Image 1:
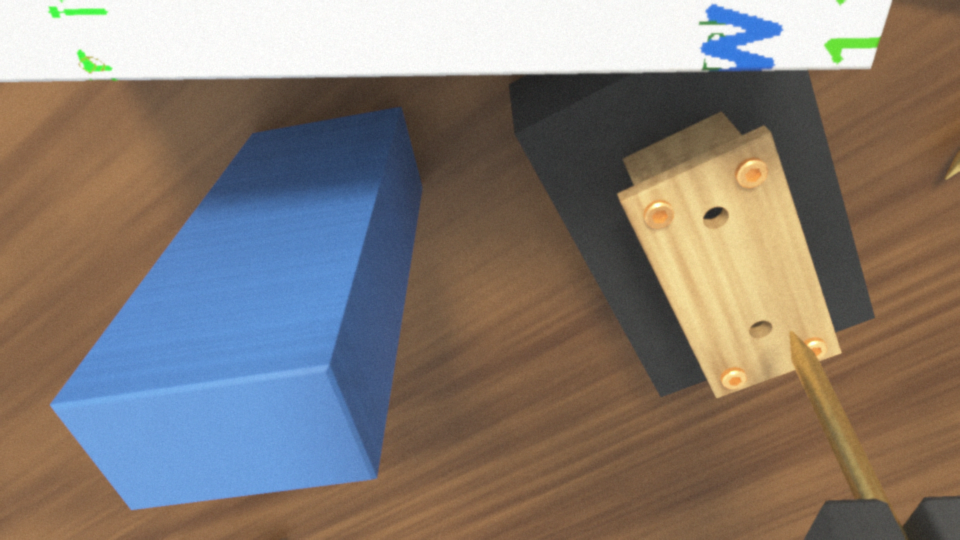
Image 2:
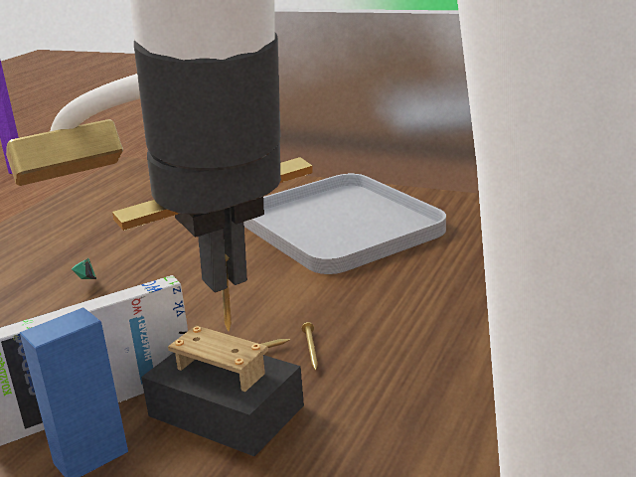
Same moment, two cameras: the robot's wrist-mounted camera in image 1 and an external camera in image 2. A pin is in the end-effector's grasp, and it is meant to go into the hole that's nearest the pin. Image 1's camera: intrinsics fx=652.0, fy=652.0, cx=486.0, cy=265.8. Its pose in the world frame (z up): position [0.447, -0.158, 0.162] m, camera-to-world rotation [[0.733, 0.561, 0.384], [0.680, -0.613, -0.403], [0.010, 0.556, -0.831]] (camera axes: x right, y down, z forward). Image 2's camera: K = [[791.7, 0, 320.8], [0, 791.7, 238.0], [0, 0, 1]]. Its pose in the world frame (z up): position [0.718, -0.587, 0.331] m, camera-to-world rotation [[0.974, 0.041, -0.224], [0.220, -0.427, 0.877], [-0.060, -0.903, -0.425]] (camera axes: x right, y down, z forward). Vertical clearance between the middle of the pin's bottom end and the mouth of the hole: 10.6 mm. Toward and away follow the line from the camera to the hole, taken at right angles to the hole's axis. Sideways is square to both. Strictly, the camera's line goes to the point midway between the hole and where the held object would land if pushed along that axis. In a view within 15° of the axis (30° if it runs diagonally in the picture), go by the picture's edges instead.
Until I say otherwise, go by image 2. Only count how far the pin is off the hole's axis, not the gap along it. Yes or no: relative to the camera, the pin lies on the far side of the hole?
Yes

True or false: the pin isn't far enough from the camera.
False

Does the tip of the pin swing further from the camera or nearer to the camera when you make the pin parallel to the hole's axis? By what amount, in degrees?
7° nearer

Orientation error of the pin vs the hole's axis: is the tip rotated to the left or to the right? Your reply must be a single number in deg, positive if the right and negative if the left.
-2

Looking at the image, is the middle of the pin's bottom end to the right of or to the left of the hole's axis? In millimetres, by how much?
2.5 mm left

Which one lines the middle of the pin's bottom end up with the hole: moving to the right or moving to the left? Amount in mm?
2.5 mm right
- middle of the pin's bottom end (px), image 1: (791, 331)
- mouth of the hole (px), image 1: (760, 329)
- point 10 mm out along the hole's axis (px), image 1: (778, 360)
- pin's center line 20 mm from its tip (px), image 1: (831, 416)
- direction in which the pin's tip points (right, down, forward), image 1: [0.00, -0.66, 0.75]
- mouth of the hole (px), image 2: (235, 350)
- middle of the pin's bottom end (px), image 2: (228, 331)
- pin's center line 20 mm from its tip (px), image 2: (226, 306)
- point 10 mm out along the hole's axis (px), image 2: (233, 337)
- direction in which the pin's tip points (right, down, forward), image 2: [0.00, 0.85, 0.53]
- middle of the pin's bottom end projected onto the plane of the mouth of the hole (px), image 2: (230, 345)
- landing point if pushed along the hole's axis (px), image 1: (771, 299)

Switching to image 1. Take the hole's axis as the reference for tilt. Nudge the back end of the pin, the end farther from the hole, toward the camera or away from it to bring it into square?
Toward the camera

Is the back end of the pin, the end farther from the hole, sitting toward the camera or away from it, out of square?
Away from it
